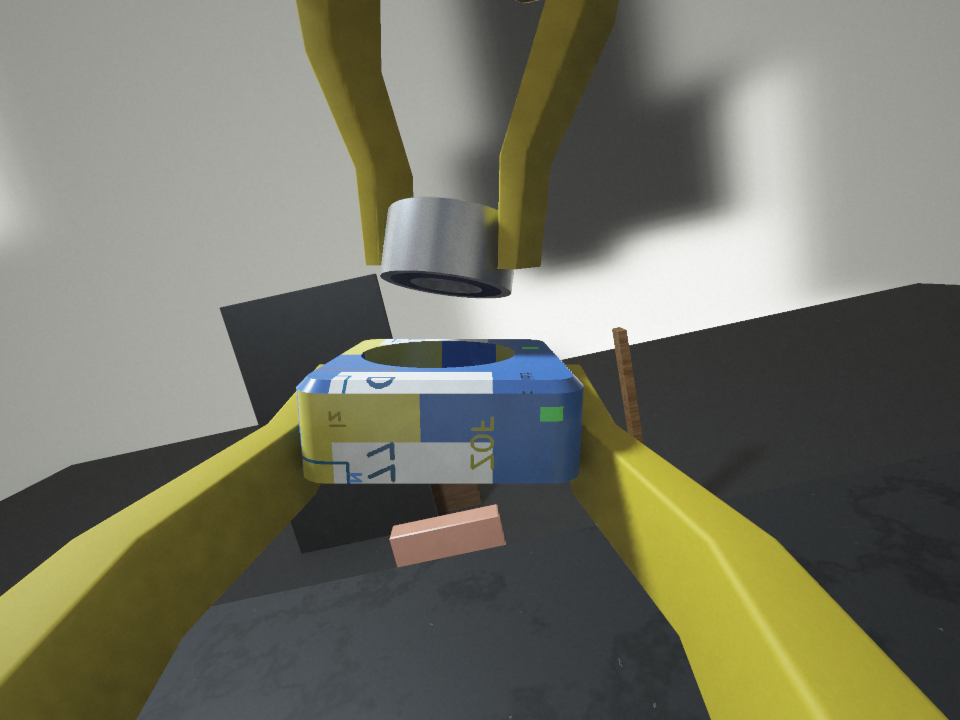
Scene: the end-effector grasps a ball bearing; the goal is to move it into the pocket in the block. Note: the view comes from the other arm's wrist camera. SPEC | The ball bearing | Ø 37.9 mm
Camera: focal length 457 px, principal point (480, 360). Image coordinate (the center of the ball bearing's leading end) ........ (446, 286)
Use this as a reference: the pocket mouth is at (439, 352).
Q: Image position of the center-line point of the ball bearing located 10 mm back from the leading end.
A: (450, 251)
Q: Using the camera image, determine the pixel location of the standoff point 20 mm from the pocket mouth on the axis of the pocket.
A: (437, 271)
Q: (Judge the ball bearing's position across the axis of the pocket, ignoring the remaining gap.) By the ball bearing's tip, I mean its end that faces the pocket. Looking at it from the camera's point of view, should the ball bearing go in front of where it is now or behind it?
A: front
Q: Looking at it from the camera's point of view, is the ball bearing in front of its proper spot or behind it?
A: behind
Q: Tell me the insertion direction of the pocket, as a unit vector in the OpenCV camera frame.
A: [0.00, 0.98, 0.19]
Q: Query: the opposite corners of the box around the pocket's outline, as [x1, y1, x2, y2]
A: [361, 340, 515, 367]
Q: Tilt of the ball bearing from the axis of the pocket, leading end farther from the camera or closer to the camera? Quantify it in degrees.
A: 11 deg closer
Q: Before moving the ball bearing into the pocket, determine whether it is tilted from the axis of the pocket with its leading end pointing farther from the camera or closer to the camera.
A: closer
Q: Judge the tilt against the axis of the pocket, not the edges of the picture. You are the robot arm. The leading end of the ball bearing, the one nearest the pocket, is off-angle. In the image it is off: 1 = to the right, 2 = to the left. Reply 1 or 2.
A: 2
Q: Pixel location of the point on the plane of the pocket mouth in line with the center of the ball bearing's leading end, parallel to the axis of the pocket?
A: (447, 340)
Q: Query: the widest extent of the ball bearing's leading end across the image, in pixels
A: 132
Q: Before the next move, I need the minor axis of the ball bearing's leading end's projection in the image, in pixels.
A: 22
